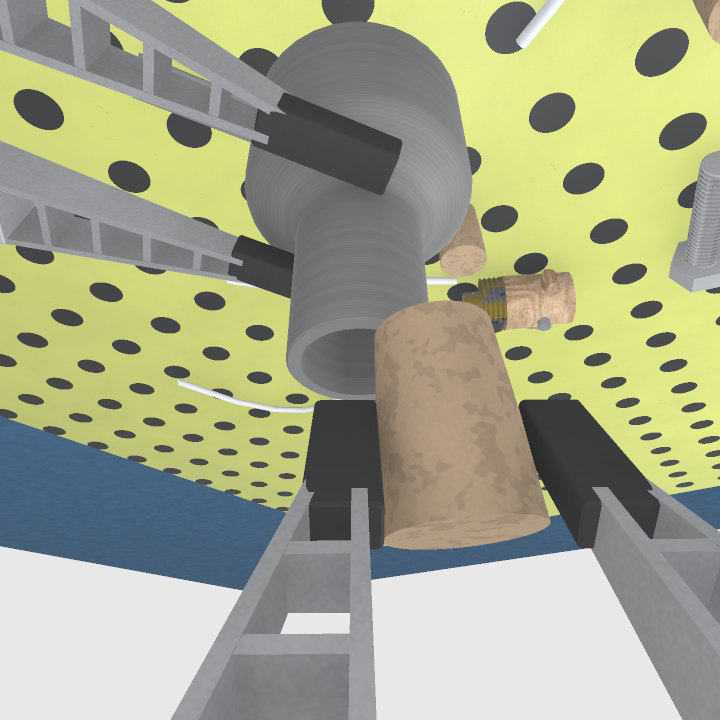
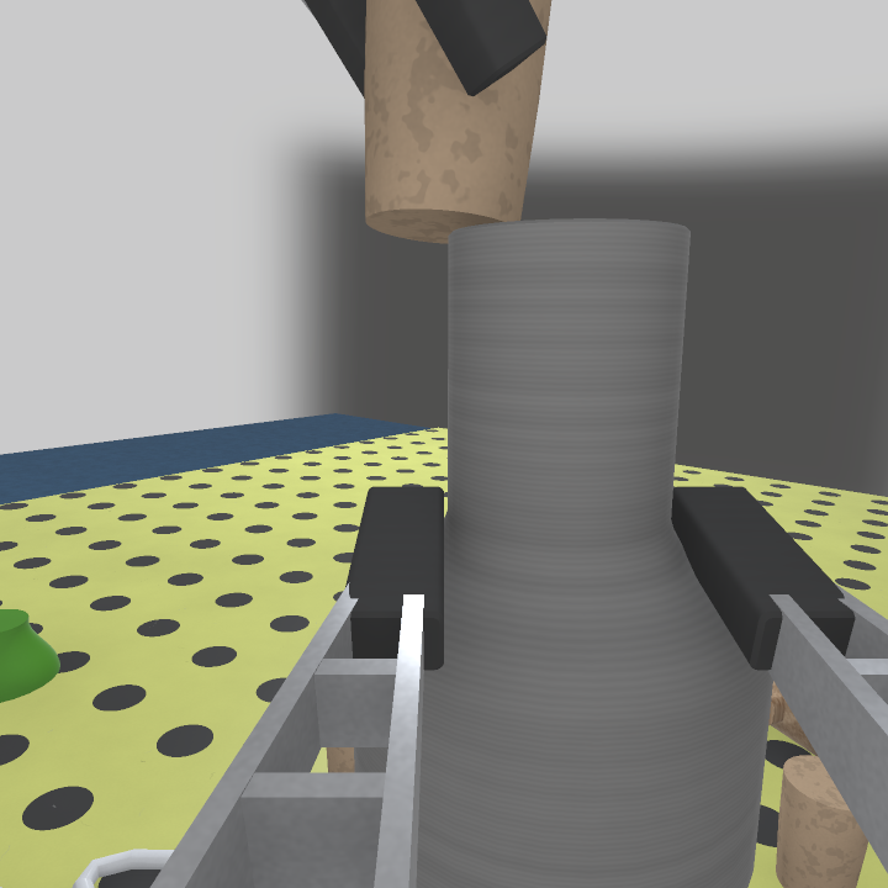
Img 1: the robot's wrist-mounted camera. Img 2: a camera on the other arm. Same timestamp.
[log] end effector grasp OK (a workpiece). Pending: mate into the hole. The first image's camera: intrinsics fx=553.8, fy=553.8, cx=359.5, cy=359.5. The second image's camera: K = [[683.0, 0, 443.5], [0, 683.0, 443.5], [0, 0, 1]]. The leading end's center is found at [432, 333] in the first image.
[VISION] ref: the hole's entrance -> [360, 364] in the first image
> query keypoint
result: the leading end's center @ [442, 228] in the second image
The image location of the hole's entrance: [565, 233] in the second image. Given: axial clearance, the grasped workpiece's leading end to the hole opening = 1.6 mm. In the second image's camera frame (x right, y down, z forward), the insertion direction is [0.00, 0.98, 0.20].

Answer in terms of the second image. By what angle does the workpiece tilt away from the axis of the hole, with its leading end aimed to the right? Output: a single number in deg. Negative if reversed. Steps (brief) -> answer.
Leading end at [442, 228]
20 mm back along its center line: [452, 87]
If it were straight, that would be at [442, 82]
The difference has a component of 9.4 px to the right
At about 6.93 px/mm, that's 9.4 / 6.93 = 1.4 mm
Its tail end leans asin(1.4 / 20) = 4° that way, so its leading end points to the left
Answer: -4
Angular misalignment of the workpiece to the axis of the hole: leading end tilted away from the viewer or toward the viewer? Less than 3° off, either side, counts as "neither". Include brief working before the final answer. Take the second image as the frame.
Leading end at [442, 228]
20 mm back along its center line: [452, 87]
If it were straight, that would be at [442, 82]
The difference has a component of 4.8 px away from the viewer
At about 2.26 px/mm, that's 4.8 / 2.26 = 2.1 mm
Its tail end leans asin(2.1 / 20) = 6° that way, so its leading end points toward the viewer
Answer: toward
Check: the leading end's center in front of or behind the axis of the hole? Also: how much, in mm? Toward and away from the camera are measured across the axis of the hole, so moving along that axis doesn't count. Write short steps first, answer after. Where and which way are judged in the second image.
The second image: leading end at [442, 228], hole at [565, 233]
The first image: leading end at [432, 333], hole at [360, 364]
Let g be the gap along the axis, d the offset away from the second image's camera, and s the offset to the right in the second image
s ≈ -17.5 mm
In the second image it looks 0.9 mm out along the axis: 1.0 g - 0.1 d - 0.01 s = 0.9
In the first image it looks 14.1 mm across the axis (right is positive): 0.92 d - 0.39 s = 14.1
Solving: g = 1.5 mm, d = 7.9 mm
Answer: 7.9 mm behind
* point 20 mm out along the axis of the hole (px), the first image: [360, 449]
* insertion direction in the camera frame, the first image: [-0.01, -0.83, 0.56]
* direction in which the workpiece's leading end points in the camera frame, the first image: [-0.08, -0.88, 0.47]
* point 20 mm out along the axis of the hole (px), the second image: [571, 72]
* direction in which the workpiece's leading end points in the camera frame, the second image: [-0.08, 0.99, 0.10]
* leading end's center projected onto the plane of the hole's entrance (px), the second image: [442, 239]
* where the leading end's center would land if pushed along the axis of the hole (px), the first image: [431, 327]
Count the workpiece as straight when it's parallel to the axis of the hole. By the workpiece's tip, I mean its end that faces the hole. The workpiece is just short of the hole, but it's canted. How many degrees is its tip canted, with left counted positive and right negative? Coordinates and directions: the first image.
+4°
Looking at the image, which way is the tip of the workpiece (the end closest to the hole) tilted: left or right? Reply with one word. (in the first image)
left
